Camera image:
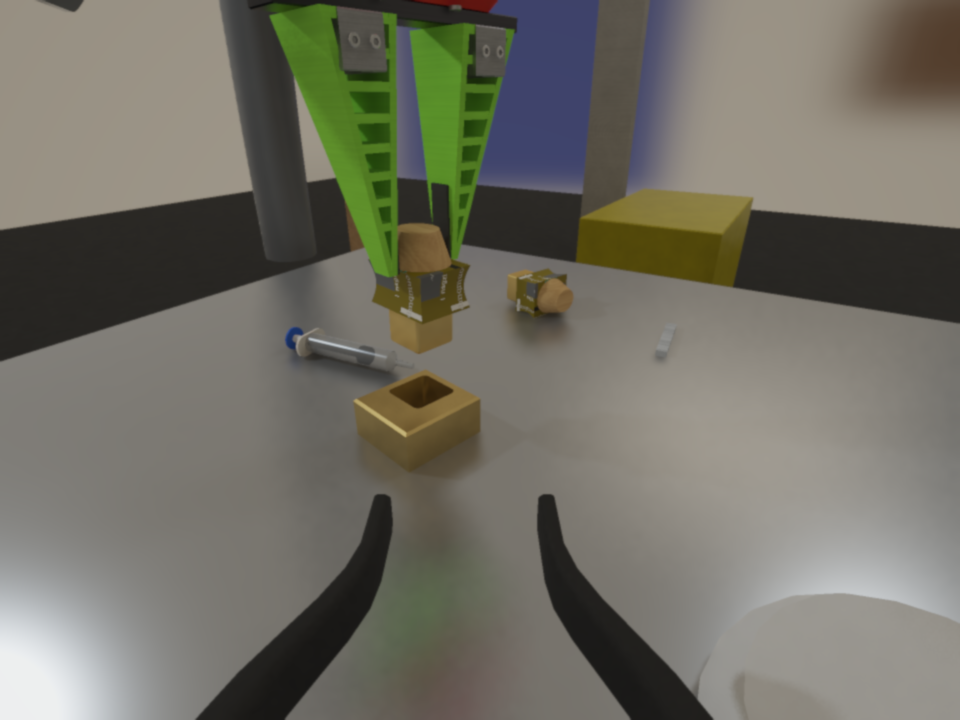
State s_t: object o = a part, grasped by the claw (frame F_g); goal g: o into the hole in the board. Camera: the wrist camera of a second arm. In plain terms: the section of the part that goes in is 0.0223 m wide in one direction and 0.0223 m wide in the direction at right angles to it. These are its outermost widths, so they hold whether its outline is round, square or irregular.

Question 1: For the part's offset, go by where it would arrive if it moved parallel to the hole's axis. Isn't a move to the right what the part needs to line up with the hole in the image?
No
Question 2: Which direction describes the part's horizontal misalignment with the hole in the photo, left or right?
Right
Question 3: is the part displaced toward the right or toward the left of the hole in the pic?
toward the right
